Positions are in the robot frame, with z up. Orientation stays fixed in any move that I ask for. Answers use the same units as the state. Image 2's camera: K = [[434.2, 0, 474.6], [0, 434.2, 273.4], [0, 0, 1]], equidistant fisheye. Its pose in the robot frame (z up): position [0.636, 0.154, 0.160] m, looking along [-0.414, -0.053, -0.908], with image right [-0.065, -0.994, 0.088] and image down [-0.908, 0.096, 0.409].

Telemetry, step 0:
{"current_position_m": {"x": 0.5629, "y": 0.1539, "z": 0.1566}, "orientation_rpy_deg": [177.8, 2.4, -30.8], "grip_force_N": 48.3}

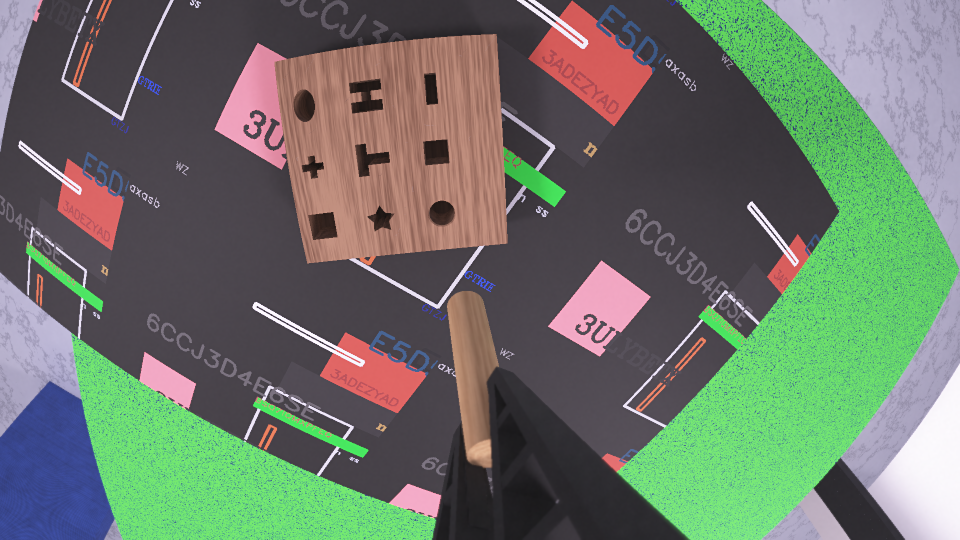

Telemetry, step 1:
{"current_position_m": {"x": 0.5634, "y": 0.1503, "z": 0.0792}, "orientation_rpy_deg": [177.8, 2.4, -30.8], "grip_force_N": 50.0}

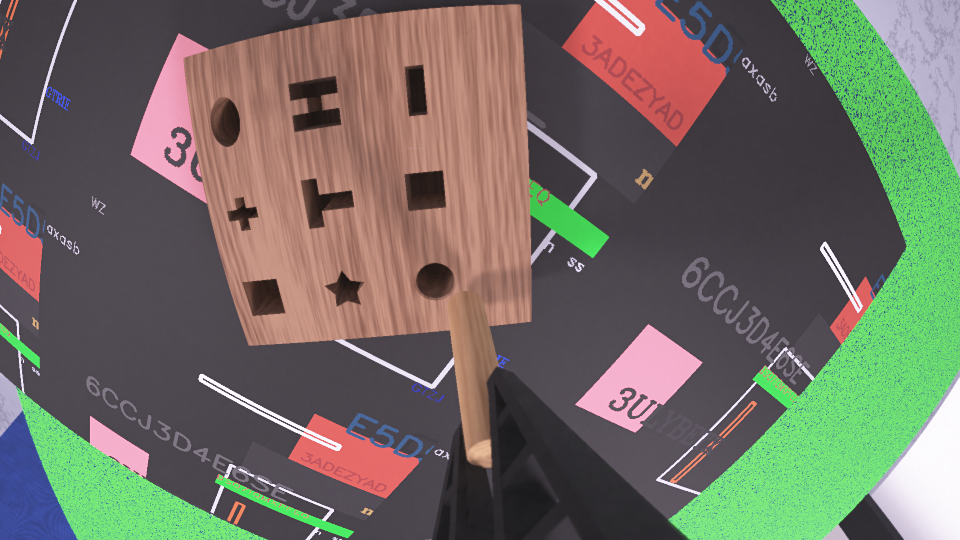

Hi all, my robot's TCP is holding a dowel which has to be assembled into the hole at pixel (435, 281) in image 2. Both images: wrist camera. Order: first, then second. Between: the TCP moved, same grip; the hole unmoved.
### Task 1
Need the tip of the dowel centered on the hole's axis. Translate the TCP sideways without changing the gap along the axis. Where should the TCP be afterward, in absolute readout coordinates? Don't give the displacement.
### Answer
{"x": 0.5691, "y": 0.1593, "z": 0.0792}
